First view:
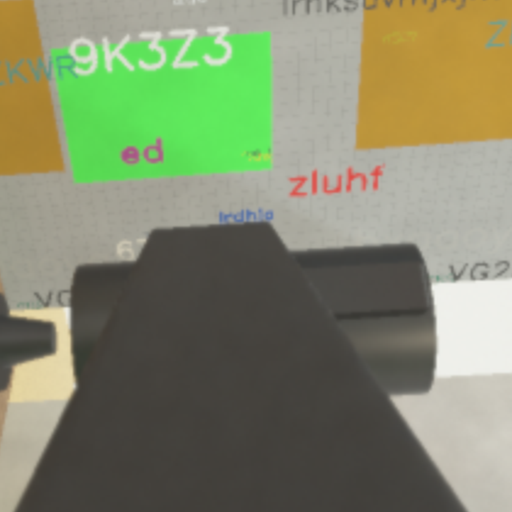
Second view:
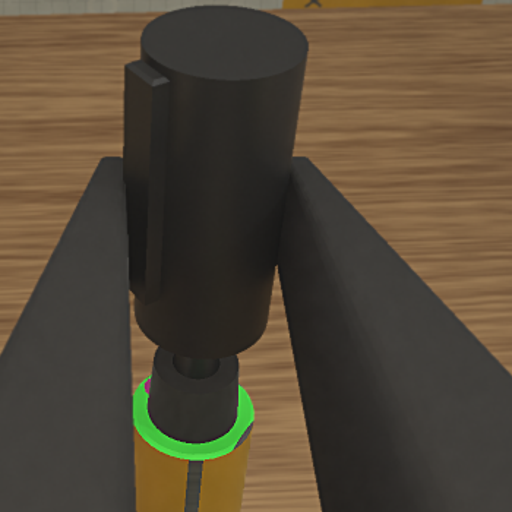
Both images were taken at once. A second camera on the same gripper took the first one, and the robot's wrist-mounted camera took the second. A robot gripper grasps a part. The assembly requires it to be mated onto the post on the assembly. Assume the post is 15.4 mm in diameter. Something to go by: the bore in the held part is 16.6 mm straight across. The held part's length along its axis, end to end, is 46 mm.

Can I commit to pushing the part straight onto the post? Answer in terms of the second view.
Yes. It's lined up and straight, so push it straight on.
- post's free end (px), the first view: (54, 338)
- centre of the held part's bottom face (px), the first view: (82, 338)
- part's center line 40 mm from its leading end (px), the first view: (373, 320)
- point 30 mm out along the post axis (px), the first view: (270, 324)
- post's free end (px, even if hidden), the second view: (198, 328)
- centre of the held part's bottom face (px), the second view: (200, 312)
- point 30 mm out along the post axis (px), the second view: (212, 170)
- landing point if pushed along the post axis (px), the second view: (199, 330)
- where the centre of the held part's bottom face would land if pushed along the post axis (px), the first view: (53, 340)
